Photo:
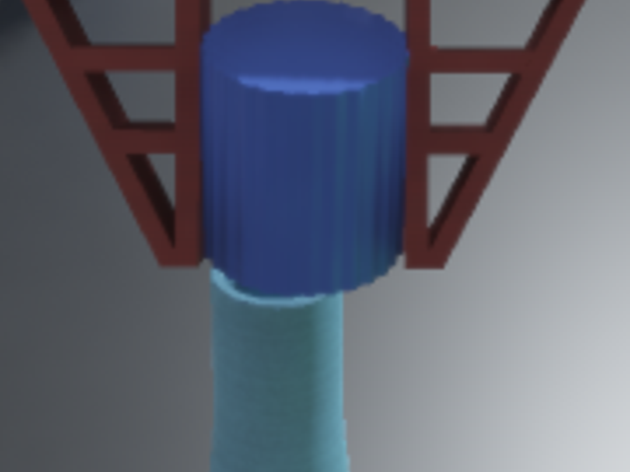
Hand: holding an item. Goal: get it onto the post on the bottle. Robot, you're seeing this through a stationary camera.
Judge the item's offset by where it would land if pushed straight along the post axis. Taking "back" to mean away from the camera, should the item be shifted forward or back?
back
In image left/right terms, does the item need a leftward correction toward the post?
Yes
